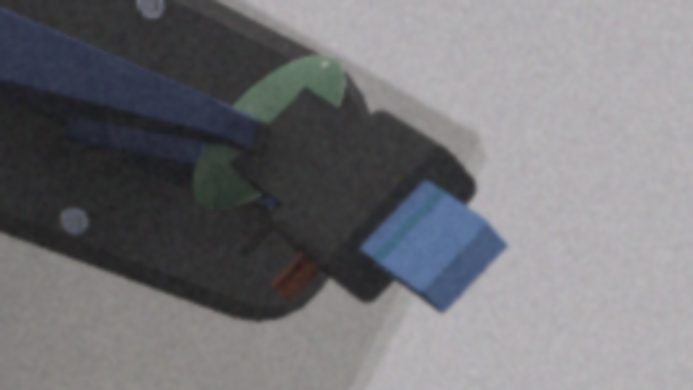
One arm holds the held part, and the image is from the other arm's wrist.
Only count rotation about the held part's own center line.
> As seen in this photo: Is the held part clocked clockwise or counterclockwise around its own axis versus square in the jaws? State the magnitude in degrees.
21° clockwise
